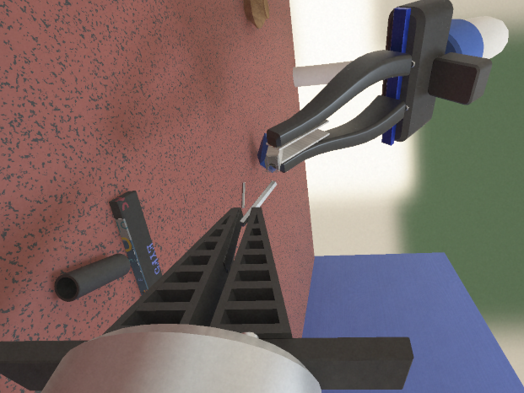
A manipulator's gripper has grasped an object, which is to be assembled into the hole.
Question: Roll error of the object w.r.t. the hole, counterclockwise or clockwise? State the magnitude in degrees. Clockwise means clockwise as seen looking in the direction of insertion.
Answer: Unclear from this view: probably between 8° clockwise and 33° counterclockwise. A closer look or another angle would help.
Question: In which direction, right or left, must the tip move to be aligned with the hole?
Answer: left
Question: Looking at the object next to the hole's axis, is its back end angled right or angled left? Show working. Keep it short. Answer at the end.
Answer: Tip at [274, 182]
30 mm back along its center line: [242, 223]
If it were straight, that would be at [265, 224]
The difference has a component of 23.4 px left
At about 2.27 px/mm, that's 23.4 / 2.27 = 10.3 mm
Its back end leans asin(10.3 / 30) = 20° that way, so its tip points right
Answer: left
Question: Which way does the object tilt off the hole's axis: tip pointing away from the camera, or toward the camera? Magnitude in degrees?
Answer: toward, 9°
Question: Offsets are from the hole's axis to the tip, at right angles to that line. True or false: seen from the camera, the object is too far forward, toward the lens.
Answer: False
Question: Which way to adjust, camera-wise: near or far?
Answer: Near.
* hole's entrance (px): [271, 166]
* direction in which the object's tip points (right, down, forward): [0.38, -0.61, 0.70]
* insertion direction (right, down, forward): [0.01, -0.61, 0.79]
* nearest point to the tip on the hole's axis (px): [271, 170]
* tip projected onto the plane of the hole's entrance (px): [274, 179]
